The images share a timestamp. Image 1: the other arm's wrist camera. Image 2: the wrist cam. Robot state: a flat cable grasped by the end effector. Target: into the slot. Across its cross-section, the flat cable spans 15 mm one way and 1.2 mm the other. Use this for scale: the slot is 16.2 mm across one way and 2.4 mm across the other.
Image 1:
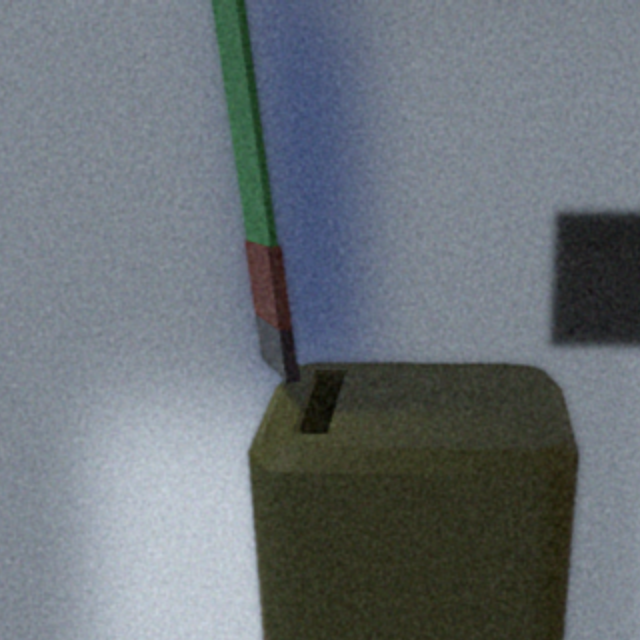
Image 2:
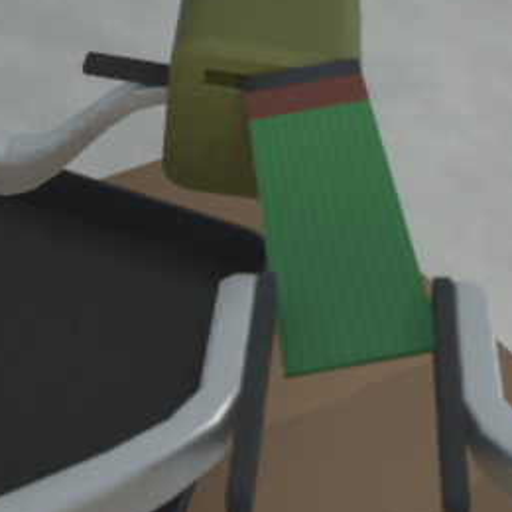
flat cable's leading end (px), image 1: x=279, y=369
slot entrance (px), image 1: x=322, y=399
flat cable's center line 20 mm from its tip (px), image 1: x=241, y=102
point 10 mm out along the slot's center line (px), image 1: x=316, y=271
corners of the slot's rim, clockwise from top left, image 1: x=317, y=371, x=344, y=371, x=327, y=432, x=296, y=432
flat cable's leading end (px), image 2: x=300, y=71
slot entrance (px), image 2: x=265, y=87
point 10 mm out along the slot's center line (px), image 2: x=262, y=133
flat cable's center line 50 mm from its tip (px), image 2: x=356, y=331
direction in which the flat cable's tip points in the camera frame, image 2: [-0.13, -0.67, 0.73]
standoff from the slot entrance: 1.2 mm
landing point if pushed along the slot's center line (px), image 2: x=301, y=66
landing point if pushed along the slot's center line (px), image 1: x=280, y=384
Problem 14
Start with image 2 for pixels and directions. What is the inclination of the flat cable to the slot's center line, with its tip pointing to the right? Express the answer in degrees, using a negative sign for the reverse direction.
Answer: -7.1
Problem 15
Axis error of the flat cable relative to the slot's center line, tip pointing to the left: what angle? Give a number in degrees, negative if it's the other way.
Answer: 7.1
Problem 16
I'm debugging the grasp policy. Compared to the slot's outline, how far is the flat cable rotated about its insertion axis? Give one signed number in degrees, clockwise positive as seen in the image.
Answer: -16.7°
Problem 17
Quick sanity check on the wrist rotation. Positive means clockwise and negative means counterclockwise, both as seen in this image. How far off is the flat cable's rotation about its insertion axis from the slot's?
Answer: -16.7°
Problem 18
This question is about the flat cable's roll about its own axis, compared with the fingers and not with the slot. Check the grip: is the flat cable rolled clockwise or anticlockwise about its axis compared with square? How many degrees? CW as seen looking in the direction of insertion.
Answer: anticlockwise, 7.6°
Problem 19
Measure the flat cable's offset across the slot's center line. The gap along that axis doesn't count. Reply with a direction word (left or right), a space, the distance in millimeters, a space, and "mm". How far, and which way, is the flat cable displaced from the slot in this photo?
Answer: right 4.5 mm
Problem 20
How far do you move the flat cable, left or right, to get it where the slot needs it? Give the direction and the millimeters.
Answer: 4.5 mm left
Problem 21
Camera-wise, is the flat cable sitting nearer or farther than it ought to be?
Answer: nearer
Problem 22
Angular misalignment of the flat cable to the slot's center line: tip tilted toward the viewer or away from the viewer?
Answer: away
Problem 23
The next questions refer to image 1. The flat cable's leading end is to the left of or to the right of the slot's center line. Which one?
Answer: left
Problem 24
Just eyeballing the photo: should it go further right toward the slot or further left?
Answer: It should go further right.
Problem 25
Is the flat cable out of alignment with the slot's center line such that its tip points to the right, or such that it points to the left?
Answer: right
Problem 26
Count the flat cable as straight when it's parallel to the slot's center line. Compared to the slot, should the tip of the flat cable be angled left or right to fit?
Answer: Left.
